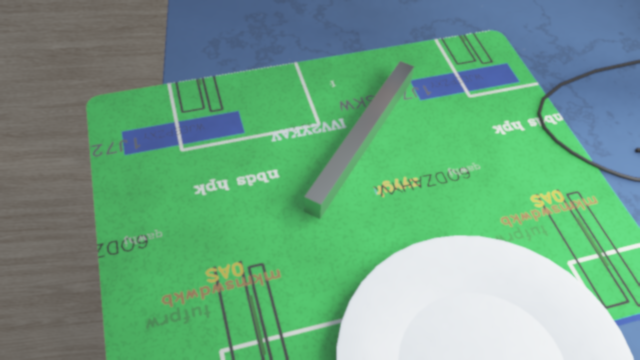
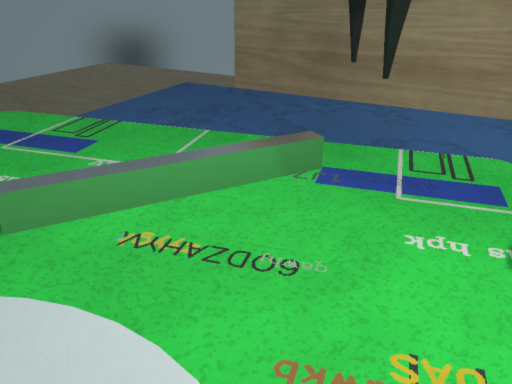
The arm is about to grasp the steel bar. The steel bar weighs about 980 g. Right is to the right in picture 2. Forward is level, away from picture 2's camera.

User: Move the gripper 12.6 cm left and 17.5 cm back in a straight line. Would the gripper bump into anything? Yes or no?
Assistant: No
